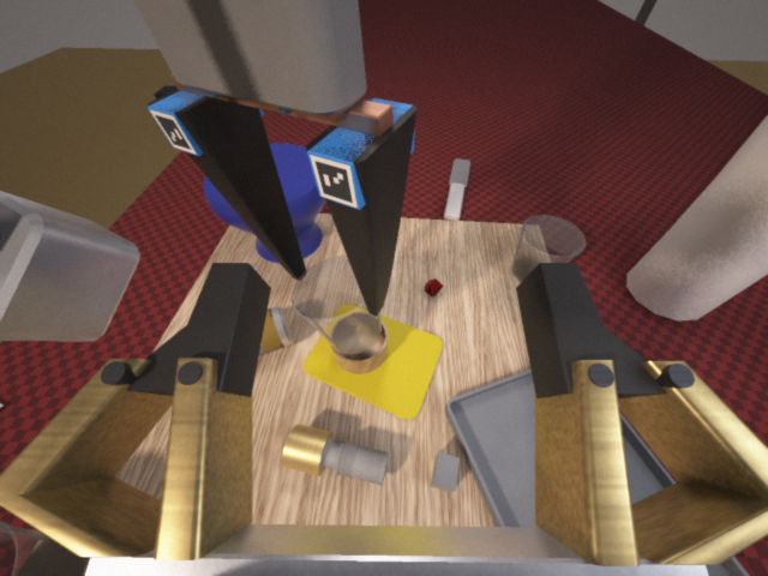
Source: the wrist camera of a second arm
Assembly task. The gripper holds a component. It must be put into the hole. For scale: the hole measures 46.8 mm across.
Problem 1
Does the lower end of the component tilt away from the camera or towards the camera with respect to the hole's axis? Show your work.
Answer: Lower end at (355, 330)
50 mm back along its center line: (336, 289)
If it were straight, that would be at (349, 294)
The difference has a component of 8.0 px away from the camera
At about 1.14 px/mm, that's 8.0 / 1.14 = 7.0 mm
Its rear end leans asin(7.0 / 50) = 8° that way, so its lower end points towards the camera
Answer: towards
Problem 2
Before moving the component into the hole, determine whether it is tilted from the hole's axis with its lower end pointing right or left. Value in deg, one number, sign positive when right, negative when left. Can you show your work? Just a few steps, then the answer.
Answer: Lower end at (355, 330)
50 mm back along its center line: (336, 289)
If it were straight, that would be at (349, 294)
The difference has a component of 12.3 px left
At about 1.46 px/mm, that's 12.3 / 1.46 = 8.4 mm
Its rear end leans asin(8.4 / 50) = 10° that way, so its lower end points right
Answer: 10
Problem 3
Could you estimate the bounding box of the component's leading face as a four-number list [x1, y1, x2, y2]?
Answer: [329, 310, 381, 354]
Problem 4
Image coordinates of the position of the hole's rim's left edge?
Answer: (331, 340)
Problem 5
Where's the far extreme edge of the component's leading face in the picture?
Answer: (353, 311)
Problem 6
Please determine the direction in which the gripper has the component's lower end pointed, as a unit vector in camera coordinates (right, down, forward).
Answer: [0.19, 0.67, 0.72]
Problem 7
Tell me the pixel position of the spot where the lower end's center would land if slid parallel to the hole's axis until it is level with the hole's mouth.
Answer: (357, 340)
